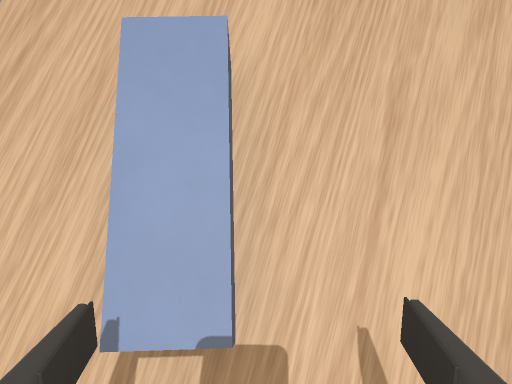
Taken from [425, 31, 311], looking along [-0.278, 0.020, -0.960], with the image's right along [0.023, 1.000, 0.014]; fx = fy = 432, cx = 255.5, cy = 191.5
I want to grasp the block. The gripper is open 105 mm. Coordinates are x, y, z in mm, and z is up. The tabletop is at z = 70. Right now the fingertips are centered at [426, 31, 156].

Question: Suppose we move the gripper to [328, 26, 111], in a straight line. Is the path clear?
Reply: No.
